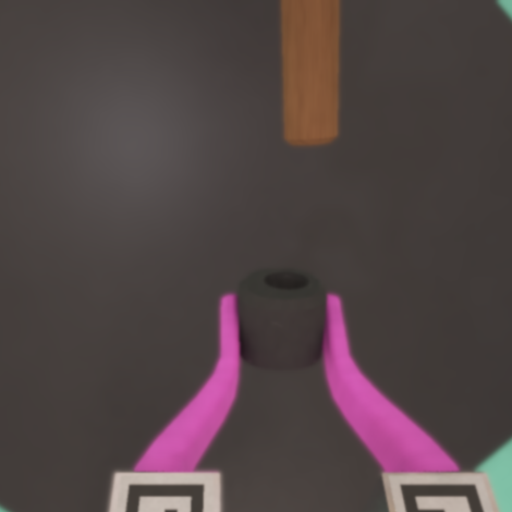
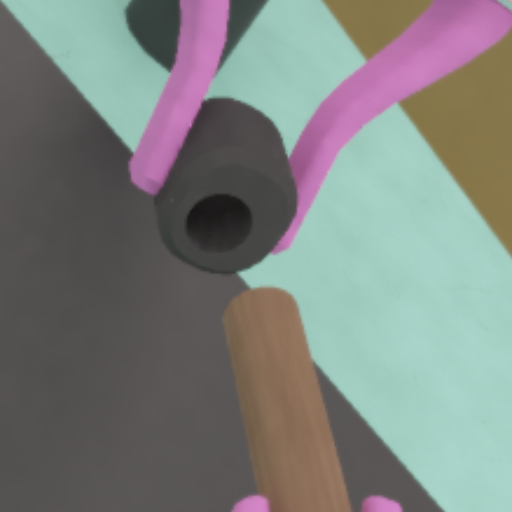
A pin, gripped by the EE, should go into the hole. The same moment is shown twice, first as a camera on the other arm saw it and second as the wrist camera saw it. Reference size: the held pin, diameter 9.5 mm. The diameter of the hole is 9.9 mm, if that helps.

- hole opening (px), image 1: (286, 280)
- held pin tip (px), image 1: (310, 143)
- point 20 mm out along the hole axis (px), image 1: (291, 189)
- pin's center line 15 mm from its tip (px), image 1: (310, 50)
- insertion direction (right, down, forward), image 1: [0.00, 0.88, 0.47]
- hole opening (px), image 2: (219, 224)
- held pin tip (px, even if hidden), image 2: (259, 310)
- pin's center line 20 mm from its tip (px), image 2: (287, 428)
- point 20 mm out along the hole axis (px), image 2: (236, 307)
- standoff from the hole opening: 30 mm
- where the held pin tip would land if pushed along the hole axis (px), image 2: (230, 181)
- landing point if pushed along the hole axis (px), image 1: (300, 292)
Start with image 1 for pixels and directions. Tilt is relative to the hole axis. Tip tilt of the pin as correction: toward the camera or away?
As correction, the tip should be tilted 3° away from the camera.
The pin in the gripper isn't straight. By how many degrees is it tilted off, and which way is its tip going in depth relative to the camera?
3°, tip toward the camera
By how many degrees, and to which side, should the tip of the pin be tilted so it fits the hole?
4° to the left
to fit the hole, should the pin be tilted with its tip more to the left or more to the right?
left
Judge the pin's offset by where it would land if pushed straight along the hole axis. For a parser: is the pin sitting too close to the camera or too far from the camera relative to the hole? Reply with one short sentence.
It is too close to the camera.
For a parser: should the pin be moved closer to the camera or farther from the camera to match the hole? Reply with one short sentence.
It should be moved farther from the camera.
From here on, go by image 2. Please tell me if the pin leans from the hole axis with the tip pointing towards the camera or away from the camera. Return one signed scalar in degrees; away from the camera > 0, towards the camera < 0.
-5
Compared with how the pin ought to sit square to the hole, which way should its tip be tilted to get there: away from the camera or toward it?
Away from the camera
